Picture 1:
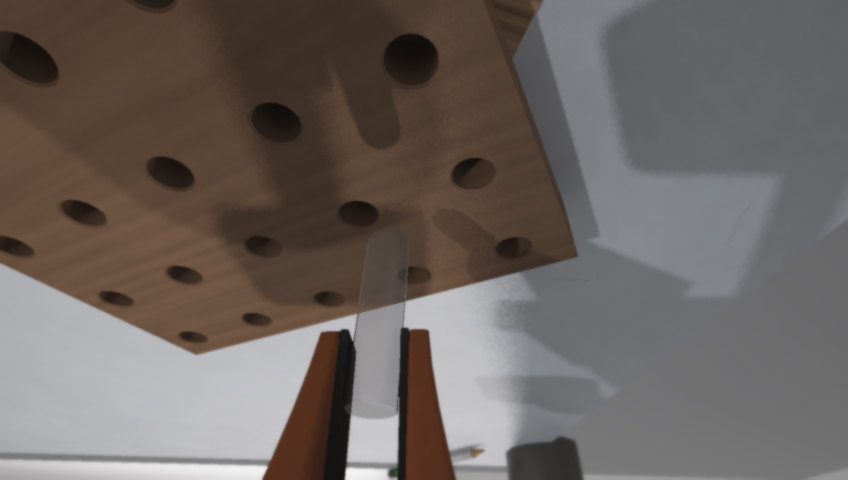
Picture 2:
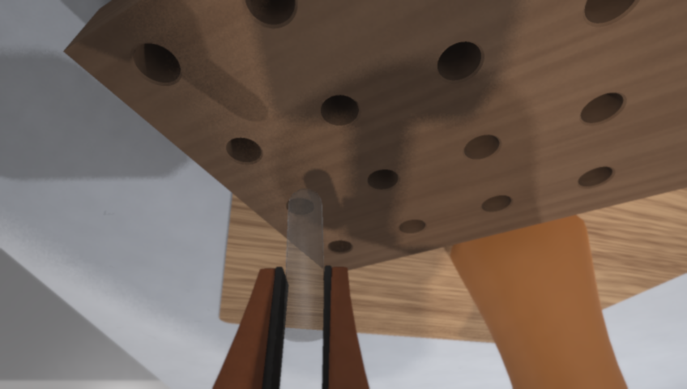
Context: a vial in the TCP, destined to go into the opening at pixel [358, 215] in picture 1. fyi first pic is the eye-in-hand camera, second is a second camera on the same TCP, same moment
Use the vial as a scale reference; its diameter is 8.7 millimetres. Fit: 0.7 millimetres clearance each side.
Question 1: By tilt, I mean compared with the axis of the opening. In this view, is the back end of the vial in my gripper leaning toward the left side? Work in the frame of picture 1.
Yes
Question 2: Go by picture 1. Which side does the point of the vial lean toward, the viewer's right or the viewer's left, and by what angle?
The viewer's right, 2.1°
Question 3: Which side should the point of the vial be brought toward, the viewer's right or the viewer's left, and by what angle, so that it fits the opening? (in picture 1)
The viewer's left, 2.1°
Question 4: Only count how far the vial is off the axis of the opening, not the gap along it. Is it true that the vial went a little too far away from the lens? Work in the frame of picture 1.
No
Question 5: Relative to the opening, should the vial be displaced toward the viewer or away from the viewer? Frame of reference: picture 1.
Away from the viewer
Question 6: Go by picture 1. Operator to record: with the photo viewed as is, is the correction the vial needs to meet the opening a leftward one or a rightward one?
Leftward
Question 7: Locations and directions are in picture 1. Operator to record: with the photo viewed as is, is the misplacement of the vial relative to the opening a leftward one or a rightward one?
Rightward
